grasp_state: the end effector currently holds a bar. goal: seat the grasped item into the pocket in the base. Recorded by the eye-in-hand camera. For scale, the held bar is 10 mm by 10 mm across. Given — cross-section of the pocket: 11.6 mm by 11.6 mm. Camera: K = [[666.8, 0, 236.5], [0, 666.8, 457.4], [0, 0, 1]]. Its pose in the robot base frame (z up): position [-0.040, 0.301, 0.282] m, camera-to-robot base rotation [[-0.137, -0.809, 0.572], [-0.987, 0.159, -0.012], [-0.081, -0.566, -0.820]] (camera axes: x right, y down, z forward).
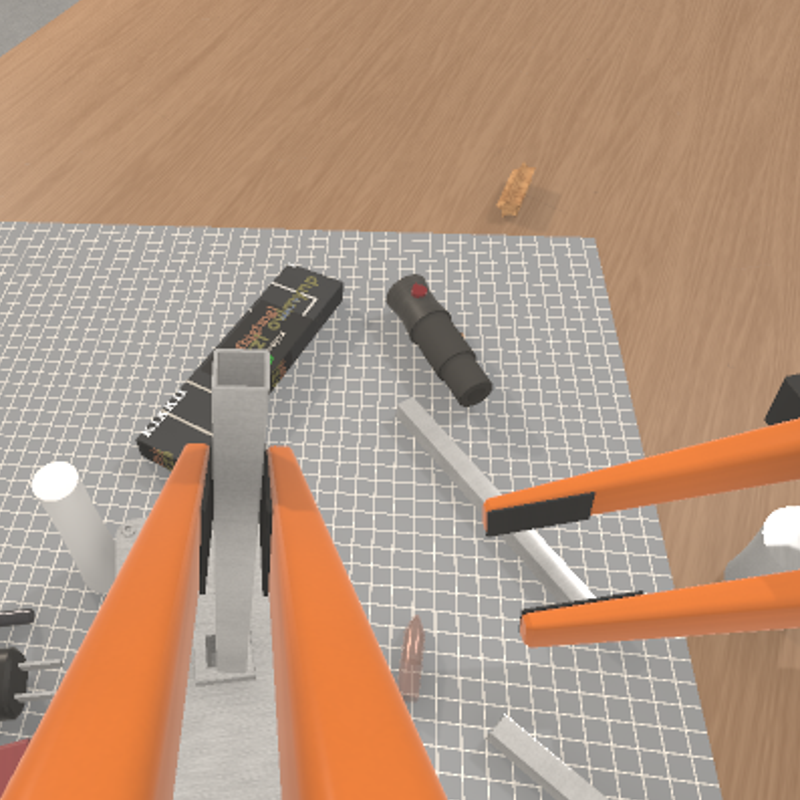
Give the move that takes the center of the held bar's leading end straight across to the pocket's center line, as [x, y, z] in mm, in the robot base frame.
[7.4, 3.4, 0.0]
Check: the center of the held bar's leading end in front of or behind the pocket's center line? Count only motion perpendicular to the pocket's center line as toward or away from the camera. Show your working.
Lower end at (231, 658), pocket at (222, 649)
Gap along the axis ≈ 11.3 mm
Pushed straight in, it lands at (234, 668)
Its miss has a component of 21.8 px toward the viewer
Scale that way ≈ 2.78 px/mm
Offset = 21.8 / 2.78 = 7.8 mm
Answer: In front
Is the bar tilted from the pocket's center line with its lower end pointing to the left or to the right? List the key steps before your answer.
Lower end at (231, 658)
50 mm back along its center line: (233, 591)
If it were straight, that would be at (216, 600)
The difference has a component of 19.7 px to the right
At about 3.62 px/mm, that's 19.7 / 3.62 = 5.4 mm
Its top leans asin(5.4 / 50) = 6° that way, so its lower end points to the left
Answer: Left
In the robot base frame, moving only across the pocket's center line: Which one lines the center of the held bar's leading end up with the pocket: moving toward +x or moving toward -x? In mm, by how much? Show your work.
Move to the right ≈ -2.3 mm, along [0.14, -0.99, 0.00]
Move away from the viewer ≈ 7.8 mm, along [0.99, 0.14, 0.00]
x: -2.3 × 0.14 + 7.8 × 0.99 = 7.4 mm
Answer: +x, 7.4 mm
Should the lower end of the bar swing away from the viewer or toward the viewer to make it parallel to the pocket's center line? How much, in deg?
Away, 1°
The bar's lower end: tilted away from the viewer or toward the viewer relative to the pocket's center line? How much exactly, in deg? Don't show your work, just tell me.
Toward, 1°
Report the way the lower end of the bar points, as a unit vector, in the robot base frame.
[-0.04, 0.10, -0.99]
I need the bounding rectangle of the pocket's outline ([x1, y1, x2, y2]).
[205, 631, 240, 667]
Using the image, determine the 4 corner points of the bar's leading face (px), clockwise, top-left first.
(217, 643), (246, 644), (246, 673), (216, 672)
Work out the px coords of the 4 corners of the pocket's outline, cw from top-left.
(205, 635), (236, 631), (240, 663), (207, 667)
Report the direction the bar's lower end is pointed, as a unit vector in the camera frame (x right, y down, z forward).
[-0.02, 0.61, 0.79]
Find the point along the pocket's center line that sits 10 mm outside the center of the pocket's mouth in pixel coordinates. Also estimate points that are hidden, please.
(219, 639)
